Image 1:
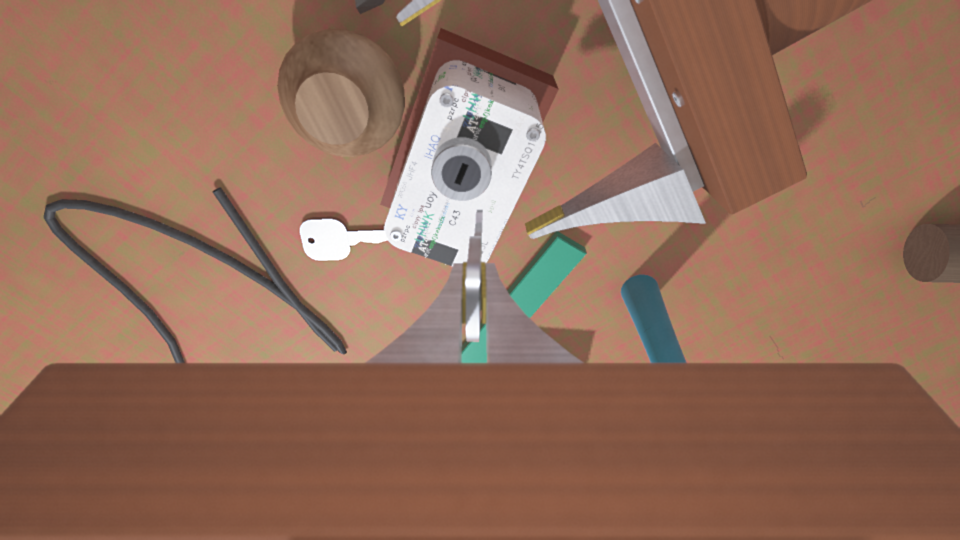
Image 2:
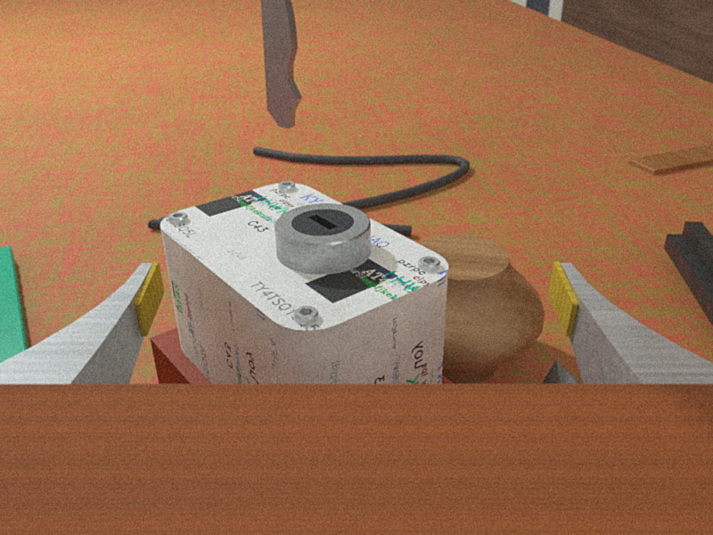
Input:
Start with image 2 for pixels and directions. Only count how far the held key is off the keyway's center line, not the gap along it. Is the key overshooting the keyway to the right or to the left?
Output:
left
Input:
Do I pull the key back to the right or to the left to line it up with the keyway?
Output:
right
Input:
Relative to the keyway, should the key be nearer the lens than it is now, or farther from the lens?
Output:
Farther
